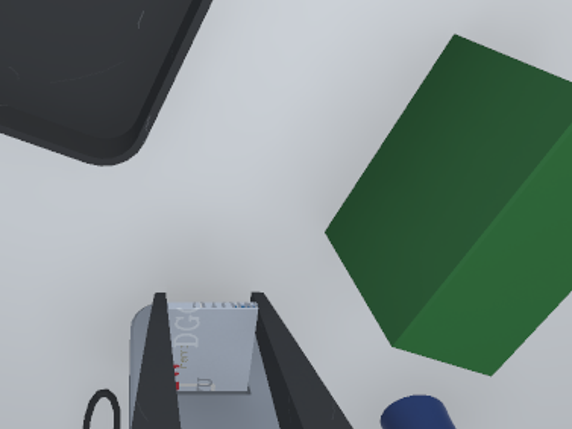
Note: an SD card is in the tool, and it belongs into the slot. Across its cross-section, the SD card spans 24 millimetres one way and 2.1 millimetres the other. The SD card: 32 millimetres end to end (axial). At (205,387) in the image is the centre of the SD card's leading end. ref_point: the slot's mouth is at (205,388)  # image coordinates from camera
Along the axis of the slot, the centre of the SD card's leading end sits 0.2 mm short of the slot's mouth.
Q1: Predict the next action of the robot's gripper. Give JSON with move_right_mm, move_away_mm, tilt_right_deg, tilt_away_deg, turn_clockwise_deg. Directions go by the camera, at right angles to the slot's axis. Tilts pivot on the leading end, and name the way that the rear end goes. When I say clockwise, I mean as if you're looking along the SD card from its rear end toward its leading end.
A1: {"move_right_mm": 0.2, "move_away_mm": 0.1, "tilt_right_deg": 0, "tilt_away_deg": 0, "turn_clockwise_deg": 0}

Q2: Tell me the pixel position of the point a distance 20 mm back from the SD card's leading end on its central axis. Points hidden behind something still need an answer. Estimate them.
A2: (209,337)

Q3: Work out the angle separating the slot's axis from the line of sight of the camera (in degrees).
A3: 35.8

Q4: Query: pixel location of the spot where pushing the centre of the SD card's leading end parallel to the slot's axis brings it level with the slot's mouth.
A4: (204,388)
